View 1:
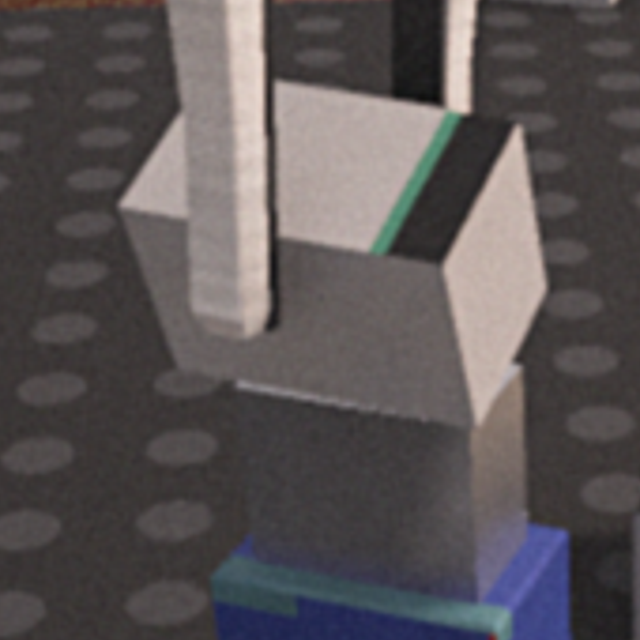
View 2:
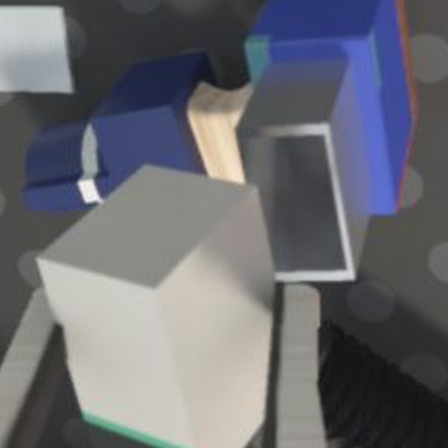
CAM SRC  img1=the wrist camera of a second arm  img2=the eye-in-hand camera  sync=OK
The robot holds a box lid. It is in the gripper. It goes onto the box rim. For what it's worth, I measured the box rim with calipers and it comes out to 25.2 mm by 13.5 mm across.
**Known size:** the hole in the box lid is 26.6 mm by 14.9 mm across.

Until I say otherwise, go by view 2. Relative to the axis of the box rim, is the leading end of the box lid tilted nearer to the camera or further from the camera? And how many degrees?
Nearer, 11 degrees

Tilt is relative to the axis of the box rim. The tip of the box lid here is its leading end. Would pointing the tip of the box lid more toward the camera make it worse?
Yes

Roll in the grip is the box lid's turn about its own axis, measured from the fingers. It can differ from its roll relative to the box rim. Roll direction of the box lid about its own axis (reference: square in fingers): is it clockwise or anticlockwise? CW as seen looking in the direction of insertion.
Anticlockwise
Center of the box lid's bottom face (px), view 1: [364, 331]
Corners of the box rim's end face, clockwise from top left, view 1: [234, 385], [295, 327], [521, 365], [470, 427]

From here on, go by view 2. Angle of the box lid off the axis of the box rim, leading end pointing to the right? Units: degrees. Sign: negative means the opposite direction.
17

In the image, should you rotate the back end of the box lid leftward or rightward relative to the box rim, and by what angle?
Rightward, 17°
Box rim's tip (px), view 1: [379, 375]
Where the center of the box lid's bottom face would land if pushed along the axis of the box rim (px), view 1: [371, 420]
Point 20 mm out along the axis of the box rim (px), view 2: [262, 297]
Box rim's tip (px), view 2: [295, 205]

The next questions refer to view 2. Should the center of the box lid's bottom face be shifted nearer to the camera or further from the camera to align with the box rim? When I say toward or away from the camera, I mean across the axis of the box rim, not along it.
Nearer

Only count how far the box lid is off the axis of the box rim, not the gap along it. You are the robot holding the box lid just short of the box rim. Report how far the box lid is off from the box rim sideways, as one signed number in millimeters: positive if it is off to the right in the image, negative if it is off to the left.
-6.3 mm
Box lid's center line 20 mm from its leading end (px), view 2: [127, 371]
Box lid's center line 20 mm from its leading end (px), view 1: [323, 171]
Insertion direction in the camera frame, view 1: [-0.02, 0.84, 0.54]
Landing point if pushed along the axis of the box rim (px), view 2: [240, 226]
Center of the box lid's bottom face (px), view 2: [222, 268]
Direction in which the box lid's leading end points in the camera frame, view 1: [0.05, 0.61, 0.79]
